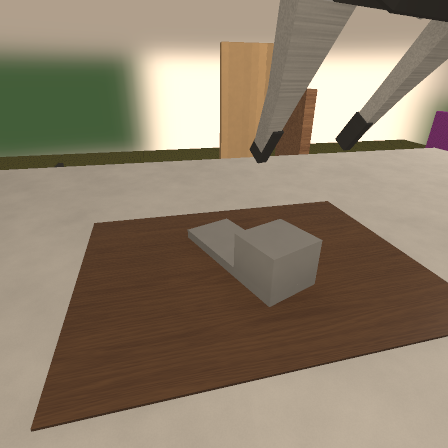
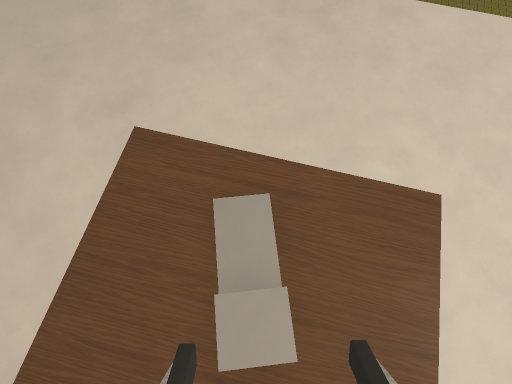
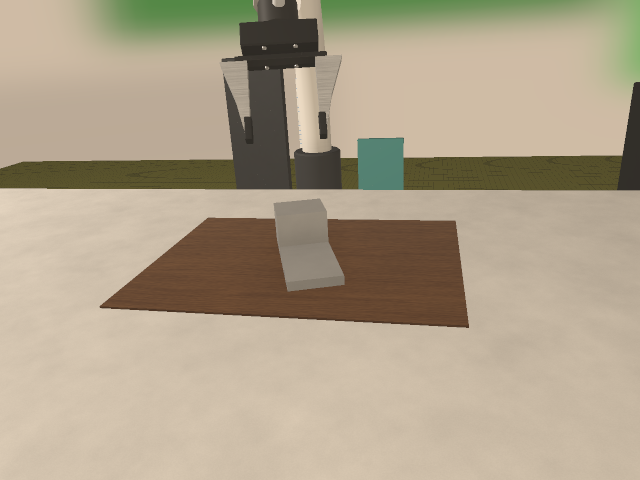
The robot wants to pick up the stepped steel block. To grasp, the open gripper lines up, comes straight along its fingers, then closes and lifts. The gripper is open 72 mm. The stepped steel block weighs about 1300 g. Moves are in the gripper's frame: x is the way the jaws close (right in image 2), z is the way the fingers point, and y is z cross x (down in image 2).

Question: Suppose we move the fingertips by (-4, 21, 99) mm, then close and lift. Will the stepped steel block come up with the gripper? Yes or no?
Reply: Yes
